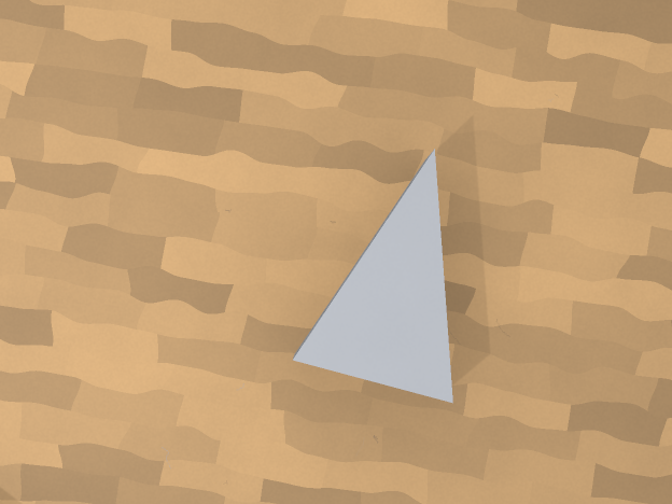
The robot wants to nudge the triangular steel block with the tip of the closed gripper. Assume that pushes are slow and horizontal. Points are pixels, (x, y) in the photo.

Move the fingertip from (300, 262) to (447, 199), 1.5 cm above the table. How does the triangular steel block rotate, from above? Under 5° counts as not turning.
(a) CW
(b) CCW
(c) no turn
a
